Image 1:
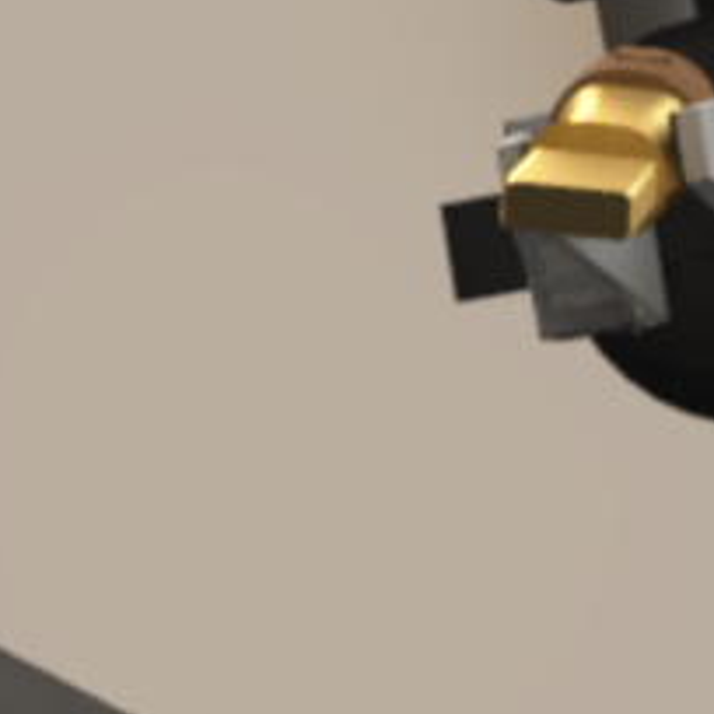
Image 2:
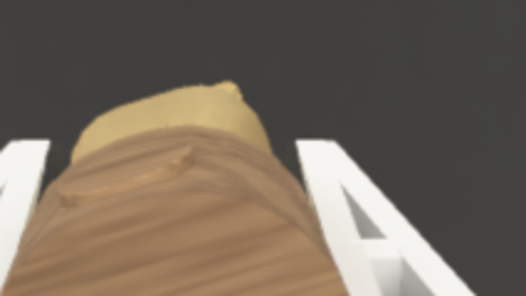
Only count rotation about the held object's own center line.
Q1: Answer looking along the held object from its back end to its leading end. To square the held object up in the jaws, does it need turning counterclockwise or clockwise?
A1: Clockwise
